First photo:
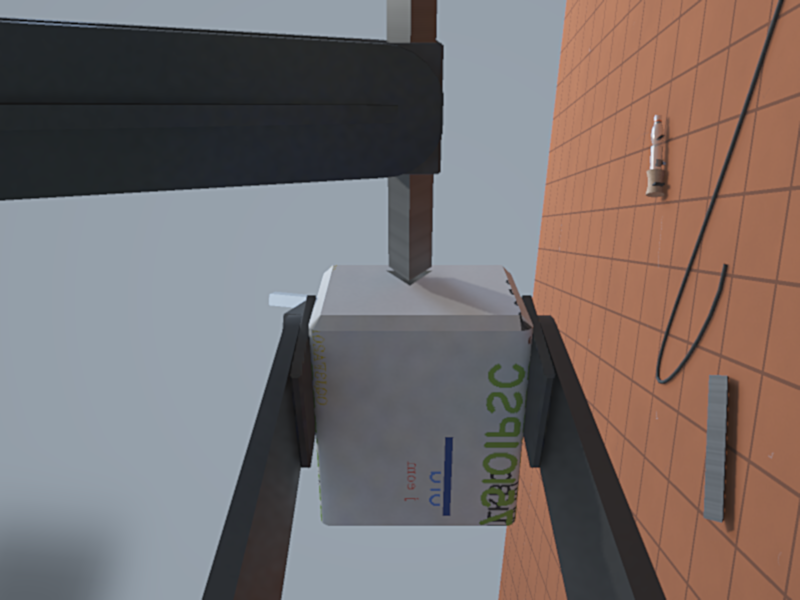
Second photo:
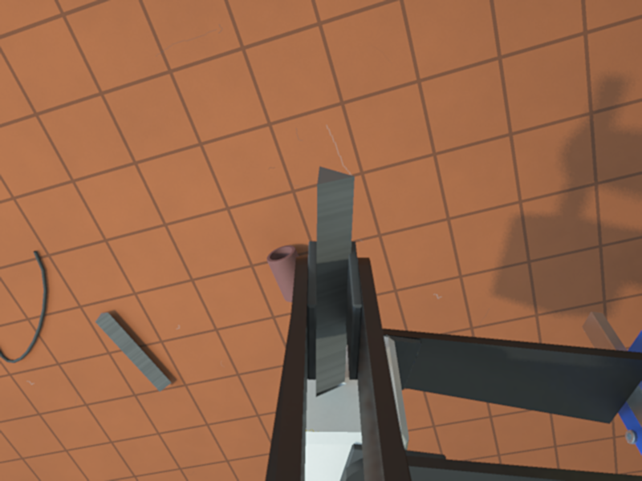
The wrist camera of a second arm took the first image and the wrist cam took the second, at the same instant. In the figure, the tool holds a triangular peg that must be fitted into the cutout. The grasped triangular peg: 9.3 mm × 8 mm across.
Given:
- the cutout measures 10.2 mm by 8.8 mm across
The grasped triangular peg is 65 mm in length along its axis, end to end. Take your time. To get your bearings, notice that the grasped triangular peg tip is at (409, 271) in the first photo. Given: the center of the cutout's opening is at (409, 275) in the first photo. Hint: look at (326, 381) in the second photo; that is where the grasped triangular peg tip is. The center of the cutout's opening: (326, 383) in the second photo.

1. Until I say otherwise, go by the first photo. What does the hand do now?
Roll the triangular peg 3 degrees anticlockwise, as seen from its tail end. Then guide it straight in.

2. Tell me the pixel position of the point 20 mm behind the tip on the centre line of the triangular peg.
(410, 176)

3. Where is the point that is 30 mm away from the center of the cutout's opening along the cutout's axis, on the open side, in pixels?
(410, 129)

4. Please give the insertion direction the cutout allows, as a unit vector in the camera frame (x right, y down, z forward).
[0.00, 0.92, 0.40]

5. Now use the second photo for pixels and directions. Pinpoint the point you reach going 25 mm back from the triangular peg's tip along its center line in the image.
(327, 314)

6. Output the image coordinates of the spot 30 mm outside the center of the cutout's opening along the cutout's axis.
(327, 302)

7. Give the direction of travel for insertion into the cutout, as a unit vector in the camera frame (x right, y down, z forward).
[-0.01, 0.84, 0.54]

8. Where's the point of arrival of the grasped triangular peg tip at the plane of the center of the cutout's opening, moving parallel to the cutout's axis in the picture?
(326, 383)

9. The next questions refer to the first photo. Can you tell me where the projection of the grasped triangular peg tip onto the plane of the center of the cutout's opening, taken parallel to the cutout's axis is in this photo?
(409, 275)
